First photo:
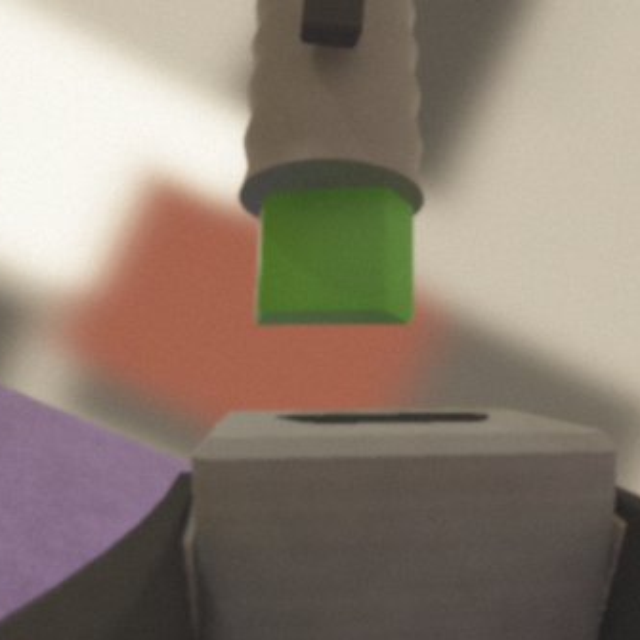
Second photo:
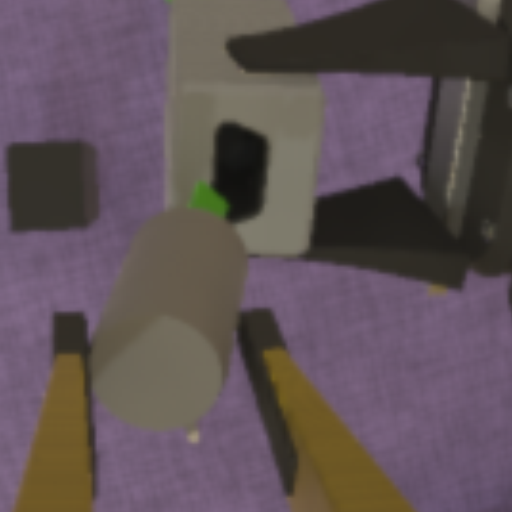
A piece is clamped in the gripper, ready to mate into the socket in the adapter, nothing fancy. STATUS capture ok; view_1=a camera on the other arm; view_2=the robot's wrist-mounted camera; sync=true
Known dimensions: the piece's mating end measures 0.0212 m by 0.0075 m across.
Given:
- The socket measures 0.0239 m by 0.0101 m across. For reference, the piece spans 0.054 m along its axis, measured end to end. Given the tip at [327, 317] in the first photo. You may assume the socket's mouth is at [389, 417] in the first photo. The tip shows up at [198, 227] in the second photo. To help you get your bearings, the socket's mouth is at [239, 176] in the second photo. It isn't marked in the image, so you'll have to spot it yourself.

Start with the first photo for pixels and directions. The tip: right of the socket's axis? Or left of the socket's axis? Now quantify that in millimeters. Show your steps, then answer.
Tip at [327, 317], socket at [389, 417]
Gap along the axis ≈ 11.9 mm
Pushed straight in, it lands at [328, 412]
Its miss has a component of 61.0 px left
Scale that way ≈ 8.38 px/mm
Offset = 61.0 / 8.38 = 7.3 mm
Final answer: left, 7.3 mm
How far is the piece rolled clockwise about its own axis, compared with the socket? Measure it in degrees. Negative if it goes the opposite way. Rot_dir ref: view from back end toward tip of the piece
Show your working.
Across its tip, its midline runs from [252, 319] to [406, 317]
Matched to the socket, that would run from [248, 314] to [404, 322]
So it's rolled about 16° clockwise
Final answer: 16
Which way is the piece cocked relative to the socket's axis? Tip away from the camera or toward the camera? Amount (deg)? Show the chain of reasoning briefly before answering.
Tip at [327, 317]
30 mm back along its center line: [332, 115]
If it were straight, that would be at [322, 97]
The difference has a component of 15.3 px away from the camera
At about 2.89 px/mm, that's 15.3 / 2.89 = 5.3 mm
Its back end leans asin(5.3 / 30) = 10° that way, so its tip points toward the camera
Final answer: toward, 10°
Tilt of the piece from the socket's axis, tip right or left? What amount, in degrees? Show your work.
Tip at [327, 317]
30 mm back along its center line: [332, 115]
If it were straight, that would be at [322, 97]
The difference has a component of 8.4 px right
At about 7.42 px/mm, that's 8.4 / 7.42 = 1.1 mm
Its back end leans asin(1.1 / 30) = 2° that way, so its tip points left
Final answer: left, 2°
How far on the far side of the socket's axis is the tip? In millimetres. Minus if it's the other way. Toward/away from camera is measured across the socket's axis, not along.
8.0
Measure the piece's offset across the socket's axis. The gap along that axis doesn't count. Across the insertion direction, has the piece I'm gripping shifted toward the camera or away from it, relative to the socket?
It has shifted away from the camera.
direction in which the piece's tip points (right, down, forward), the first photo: [-0.04, 1.00, -0.02]
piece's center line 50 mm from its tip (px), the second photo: [158, 361]
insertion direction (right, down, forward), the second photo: [0.10, -0.39, 0.92]
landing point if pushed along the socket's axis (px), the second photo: [196, 200]
